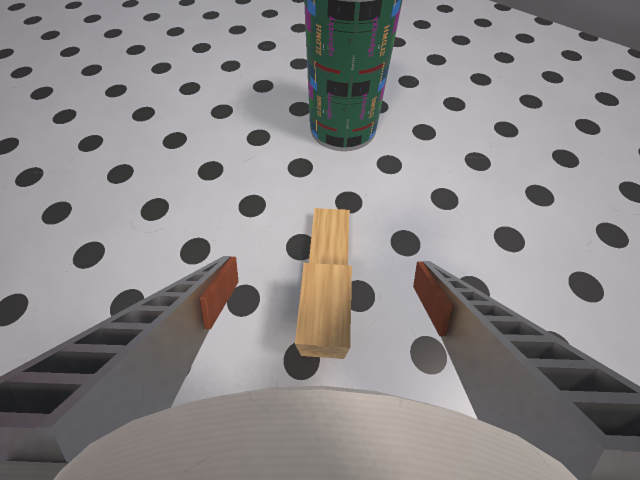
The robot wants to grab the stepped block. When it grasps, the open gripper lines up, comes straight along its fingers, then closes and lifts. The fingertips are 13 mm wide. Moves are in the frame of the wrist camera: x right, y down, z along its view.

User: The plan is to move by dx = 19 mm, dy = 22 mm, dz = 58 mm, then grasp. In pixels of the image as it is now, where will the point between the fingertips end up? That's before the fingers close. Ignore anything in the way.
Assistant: (353, 295)

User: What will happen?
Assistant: It's held firmly, and lifts cleanly.

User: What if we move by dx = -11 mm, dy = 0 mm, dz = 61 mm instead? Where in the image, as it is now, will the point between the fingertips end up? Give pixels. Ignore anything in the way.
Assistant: (306, 261)

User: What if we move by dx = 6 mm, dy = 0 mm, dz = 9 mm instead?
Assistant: (337, 270)

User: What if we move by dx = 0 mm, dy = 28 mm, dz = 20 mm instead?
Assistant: (324, 323)

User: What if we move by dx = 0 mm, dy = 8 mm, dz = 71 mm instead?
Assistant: (323, 271)

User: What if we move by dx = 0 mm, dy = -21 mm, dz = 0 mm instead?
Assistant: (325, 223)

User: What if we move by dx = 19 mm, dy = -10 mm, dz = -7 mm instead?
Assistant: (370, 250)

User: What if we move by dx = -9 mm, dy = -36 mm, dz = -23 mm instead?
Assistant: (303, 178)

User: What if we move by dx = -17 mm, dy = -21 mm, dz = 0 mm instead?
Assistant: (286, 225)
